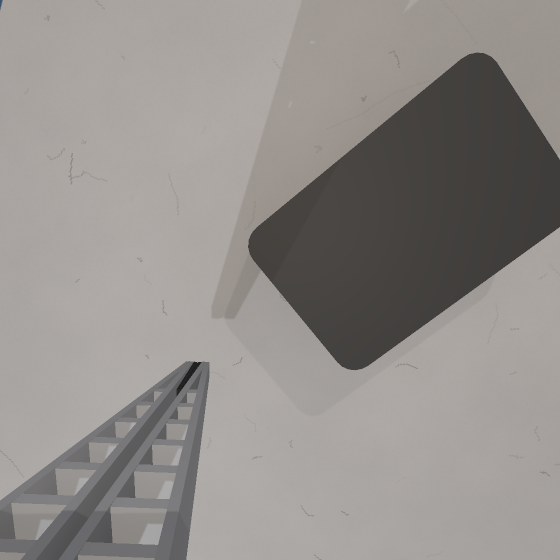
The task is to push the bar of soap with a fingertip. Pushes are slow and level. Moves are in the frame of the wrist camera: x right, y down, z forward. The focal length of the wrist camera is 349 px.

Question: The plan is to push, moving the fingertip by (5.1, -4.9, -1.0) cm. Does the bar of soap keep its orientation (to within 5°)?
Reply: No

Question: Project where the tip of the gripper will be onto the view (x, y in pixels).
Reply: (337, 235)

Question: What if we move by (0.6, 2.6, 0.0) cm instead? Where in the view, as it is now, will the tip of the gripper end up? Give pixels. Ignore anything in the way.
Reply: (214, 436)

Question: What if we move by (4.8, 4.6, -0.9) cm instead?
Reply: (327, 503)

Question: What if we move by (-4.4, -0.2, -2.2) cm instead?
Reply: (40, 379)

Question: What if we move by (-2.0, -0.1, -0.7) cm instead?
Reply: (138, 369)
